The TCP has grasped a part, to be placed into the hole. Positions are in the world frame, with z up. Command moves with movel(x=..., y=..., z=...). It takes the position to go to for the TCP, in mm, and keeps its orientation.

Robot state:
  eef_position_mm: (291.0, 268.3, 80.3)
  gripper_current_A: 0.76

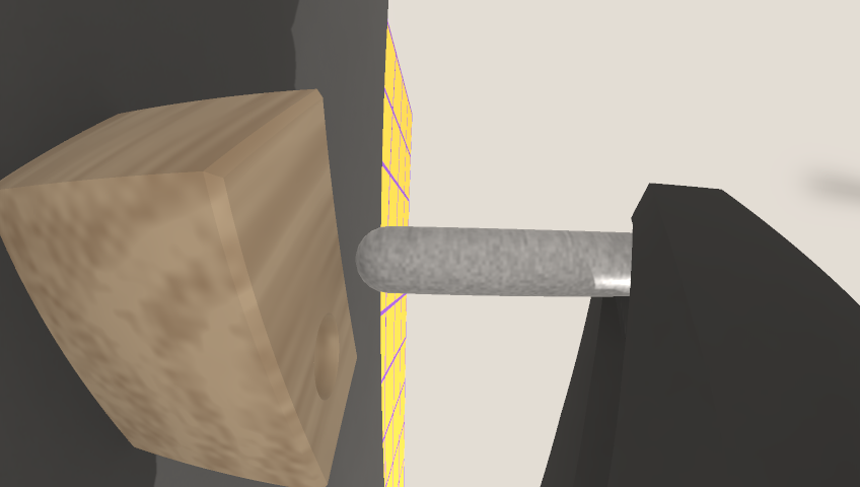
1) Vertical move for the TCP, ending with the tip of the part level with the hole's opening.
movel(x=291.0, y=268.3, z=77.8)
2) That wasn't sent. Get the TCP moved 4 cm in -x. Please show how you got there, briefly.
Now at (291.0, 268.3, 80.3)
Move by (-40.0, 0.0, 0.0)
x: 291.0 - 40.0 = 251.0
y: 268.3 + 0.0 = 268.3
z: 80.3 + 0.0 = 80.3
Answer: movel(x=251.0, y=268.3, z=80.3)
